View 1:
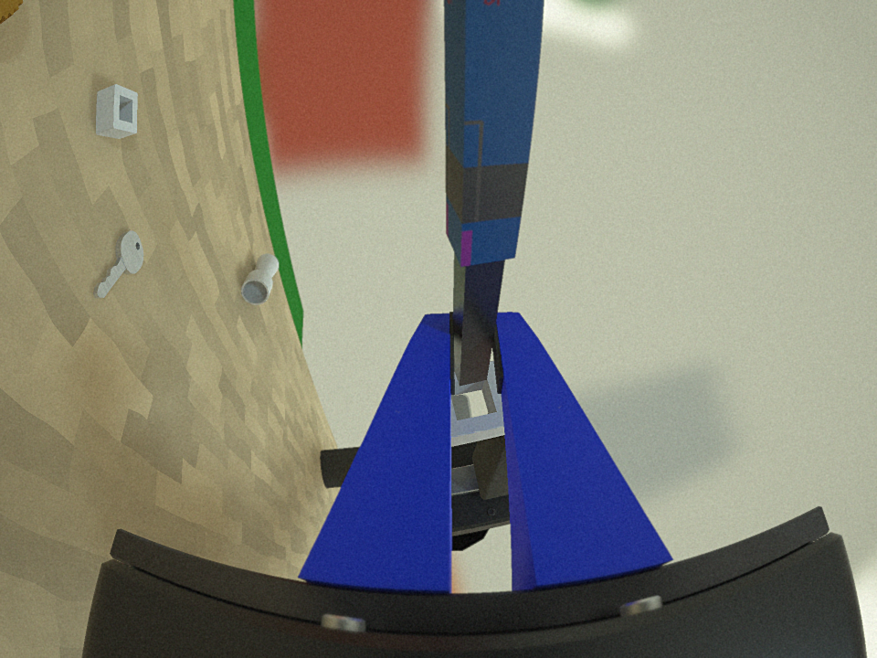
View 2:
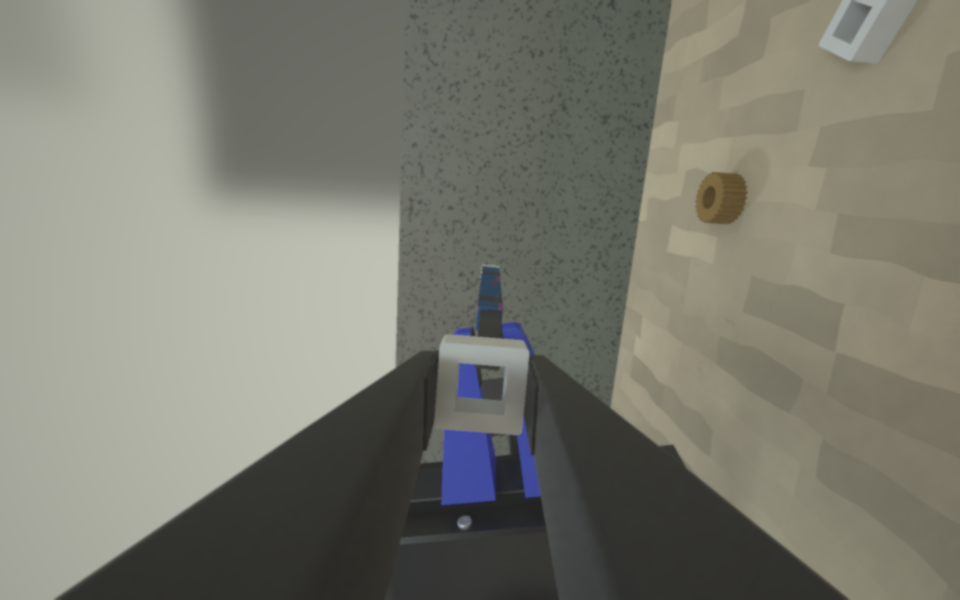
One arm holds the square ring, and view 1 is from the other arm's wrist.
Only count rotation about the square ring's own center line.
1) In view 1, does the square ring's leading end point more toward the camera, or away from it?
Toward
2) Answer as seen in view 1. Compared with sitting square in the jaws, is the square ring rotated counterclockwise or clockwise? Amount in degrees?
Counterclockwise, 2.3°
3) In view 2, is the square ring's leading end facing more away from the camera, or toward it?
Away
